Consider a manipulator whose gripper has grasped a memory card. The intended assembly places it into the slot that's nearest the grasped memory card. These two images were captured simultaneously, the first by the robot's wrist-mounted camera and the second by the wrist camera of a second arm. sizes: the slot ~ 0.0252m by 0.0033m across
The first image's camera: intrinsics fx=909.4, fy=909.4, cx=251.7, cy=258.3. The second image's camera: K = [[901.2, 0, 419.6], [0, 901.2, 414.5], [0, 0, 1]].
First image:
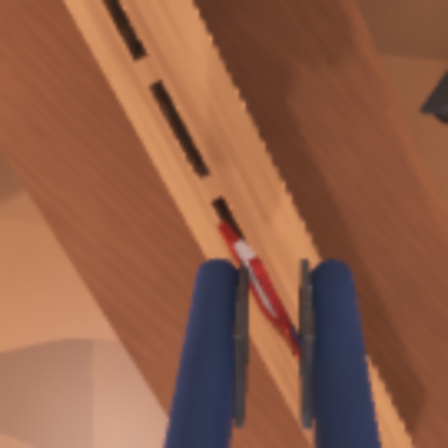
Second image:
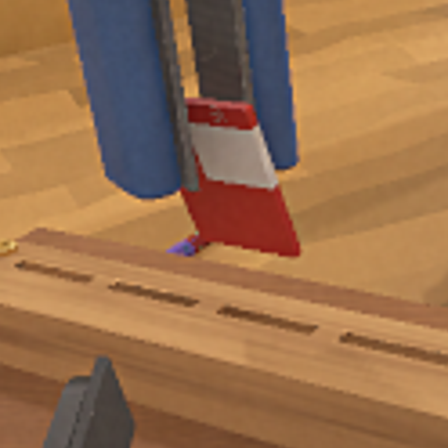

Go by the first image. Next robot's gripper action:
Swing the memory card's back end 11° left and 3° to the far side, pivoting on its leading end. Then slide it straight in.

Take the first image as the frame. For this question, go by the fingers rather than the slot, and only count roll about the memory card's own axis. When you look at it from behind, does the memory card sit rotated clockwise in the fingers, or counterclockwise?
counterclockwise
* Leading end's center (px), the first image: [243, 266]
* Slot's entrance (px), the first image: [239, 241]
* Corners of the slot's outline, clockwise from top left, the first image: [210, 201], [222, 195], [267, 280], [255, 285]
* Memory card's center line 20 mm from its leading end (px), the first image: [266, 294]
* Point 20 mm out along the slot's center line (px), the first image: [245, 273]
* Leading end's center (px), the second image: [250, 247]
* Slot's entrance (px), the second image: [265, 319]
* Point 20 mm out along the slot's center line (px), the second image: [245, 233]
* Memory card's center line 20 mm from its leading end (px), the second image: [216, 160]
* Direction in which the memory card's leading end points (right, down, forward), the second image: [0.18, 0.66, 0.73]
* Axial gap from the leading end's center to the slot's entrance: 17 mm
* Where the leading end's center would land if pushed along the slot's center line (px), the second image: [267, 319]
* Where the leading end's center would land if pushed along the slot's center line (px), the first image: [238, 240]

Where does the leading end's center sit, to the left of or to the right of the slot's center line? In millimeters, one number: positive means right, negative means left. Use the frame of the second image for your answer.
0
